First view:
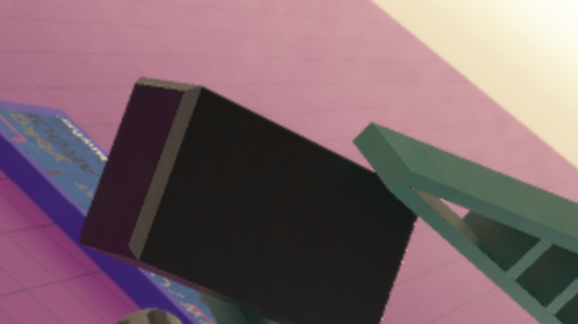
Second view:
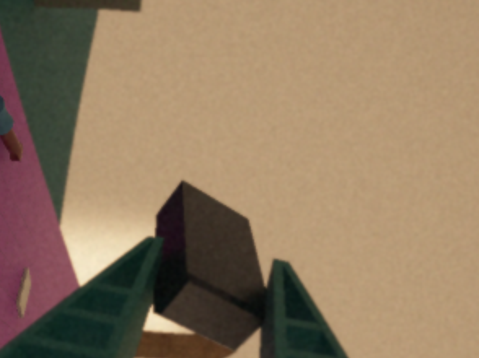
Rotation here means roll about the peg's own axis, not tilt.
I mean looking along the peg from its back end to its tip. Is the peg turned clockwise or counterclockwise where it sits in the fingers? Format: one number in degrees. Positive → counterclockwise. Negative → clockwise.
-28
